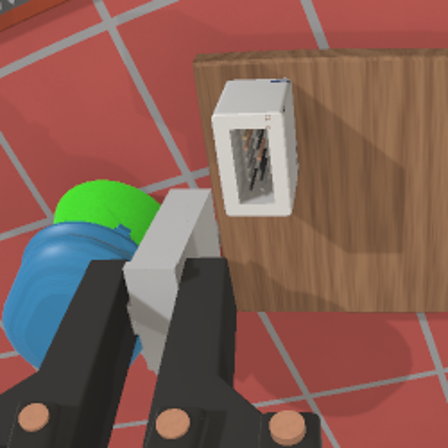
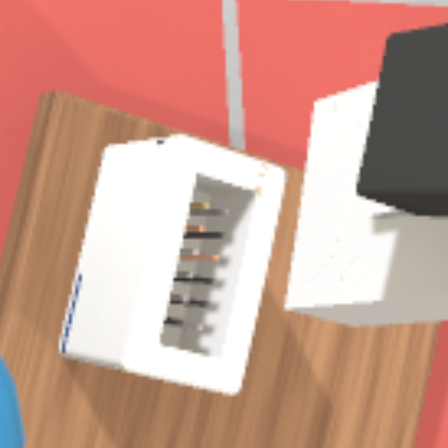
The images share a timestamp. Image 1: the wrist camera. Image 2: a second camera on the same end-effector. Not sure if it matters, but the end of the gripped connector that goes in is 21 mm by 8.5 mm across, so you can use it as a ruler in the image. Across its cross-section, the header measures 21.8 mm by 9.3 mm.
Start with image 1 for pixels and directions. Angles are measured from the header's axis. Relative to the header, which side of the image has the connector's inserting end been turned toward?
Right
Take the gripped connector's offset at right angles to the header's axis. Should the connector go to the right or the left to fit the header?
It should go to the right.
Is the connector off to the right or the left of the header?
It's off to the left.
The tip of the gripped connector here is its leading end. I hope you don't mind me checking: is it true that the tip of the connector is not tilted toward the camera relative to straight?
Yes
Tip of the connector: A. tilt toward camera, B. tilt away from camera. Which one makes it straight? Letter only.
A
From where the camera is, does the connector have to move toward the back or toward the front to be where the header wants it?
back
